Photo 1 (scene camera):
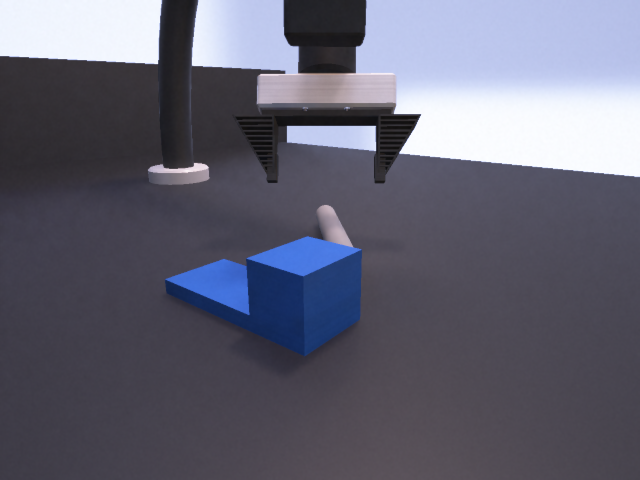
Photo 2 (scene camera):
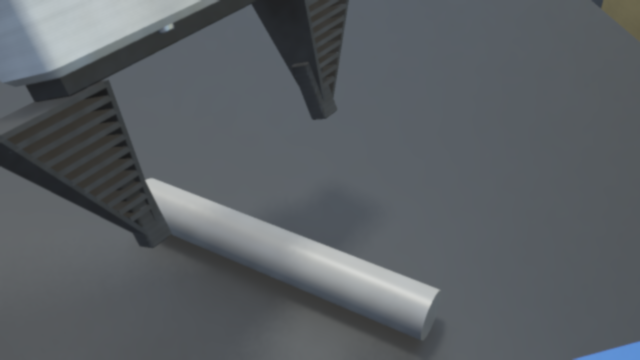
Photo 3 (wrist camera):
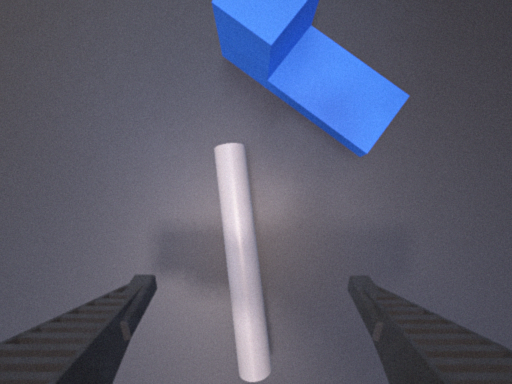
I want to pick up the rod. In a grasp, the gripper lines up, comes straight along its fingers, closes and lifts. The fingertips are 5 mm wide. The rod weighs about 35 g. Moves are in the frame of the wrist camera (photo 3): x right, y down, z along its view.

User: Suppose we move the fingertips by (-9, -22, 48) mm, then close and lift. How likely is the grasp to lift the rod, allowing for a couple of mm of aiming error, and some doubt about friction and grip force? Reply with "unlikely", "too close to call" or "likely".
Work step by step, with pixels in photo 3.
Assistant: Open fingertips: (174, 216) and (302, 217)
Their height above the table: 7 mm
Way in: clear.
The fingers overlap it by 14 mm from their tips.
Width at the pads: 19 mm
Once gripped, the pads press on it about 5° from head-on.
Weight: about 35 g
Center of mass: (242, 254)
The pads can hold that.
Answer: likely
